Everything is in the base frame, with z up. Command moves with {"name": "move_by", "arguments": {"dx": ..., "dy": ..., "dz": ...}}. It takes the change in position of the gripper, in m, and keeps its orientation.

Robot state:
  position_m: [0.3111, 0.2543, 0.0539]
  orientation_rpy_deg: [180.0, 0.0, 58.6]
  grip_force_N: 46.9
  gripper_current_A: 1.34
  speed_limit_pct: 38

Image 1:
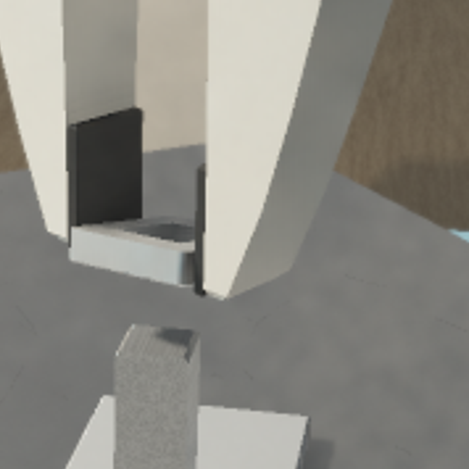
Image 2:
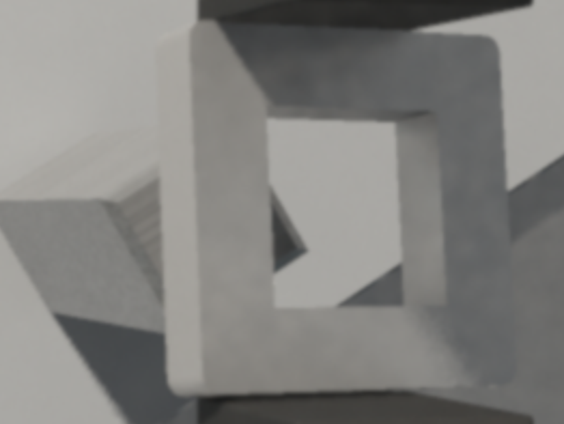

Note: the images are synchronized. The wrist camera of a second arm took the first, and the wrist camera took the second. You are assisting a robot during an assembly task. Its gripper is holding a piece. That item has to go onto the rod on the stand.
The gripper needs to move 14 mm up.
{"name": "move_by", "arguments": {"dx": 0.0000, "dy": 0.0000, "dz": 0.0140}}
